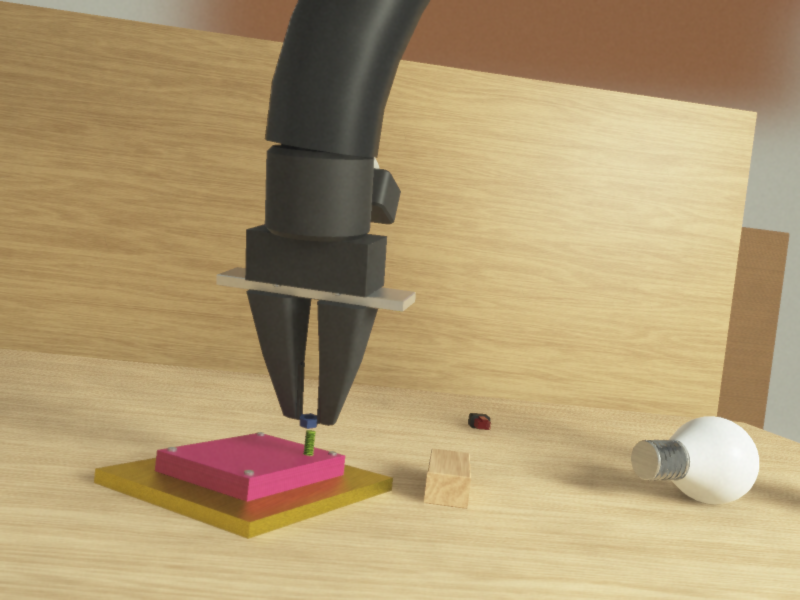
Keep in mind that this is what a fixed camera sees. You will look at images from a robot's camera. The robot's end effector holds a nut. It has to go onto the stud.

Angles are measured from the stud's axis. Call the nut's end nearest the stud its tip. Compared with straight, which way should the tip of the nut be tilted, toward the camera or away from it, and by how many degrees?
Toward the camera, 12°

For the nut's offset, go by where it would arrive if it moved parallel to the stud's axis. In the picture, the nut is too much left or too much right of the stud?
Too much left
